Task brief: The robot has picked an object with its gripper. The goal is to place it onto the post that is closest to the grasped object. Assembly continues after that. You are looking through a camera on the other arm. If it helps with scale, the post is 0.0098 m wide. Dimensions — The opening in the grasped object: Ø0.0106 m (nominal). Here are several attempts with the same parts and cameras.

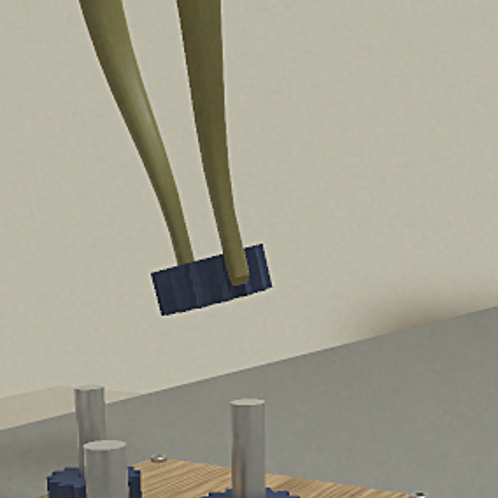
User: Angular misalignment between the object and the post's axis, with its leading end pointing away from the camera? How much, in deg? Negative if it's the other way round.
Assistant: -0.7

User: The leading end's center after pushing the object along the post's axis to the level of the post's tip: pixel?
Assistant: (218, 402)

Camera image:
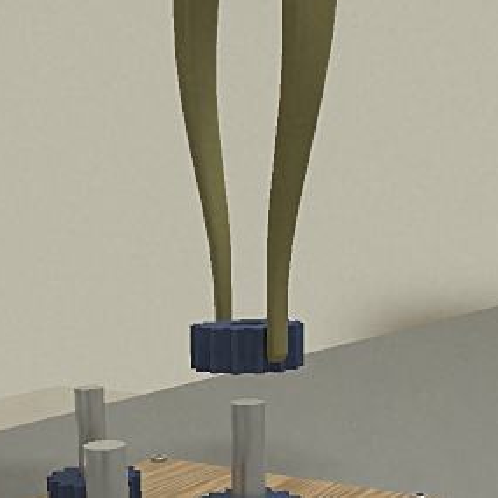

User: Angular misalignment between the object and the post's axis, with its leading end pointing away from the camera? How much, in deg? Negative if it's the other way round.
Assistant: 0.0

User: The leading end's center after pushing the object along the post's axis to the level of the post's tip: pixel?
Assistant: (247, 402)
